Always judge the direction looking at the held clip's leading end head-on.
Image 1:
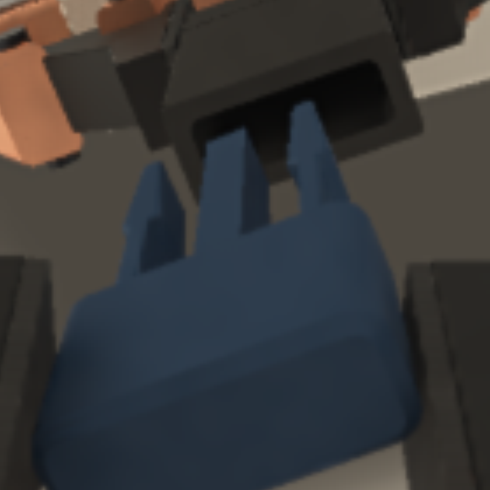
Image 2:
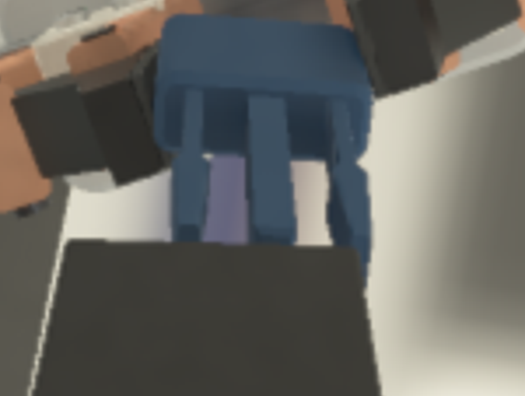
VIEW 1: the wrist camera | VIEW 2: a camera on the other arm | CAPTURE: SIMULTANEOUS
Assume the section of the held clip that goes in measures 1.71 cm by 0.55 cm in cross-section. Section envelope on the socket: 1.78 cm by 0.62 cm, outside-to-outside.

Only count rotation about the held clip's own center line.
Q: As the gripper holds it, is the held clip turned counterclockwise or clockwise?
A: Clockwise
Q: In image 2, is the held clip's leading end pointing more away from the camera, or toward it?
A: Toward
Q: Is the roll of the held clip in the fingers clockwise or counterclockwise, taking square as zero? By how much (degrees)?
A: Clockwise, 24°
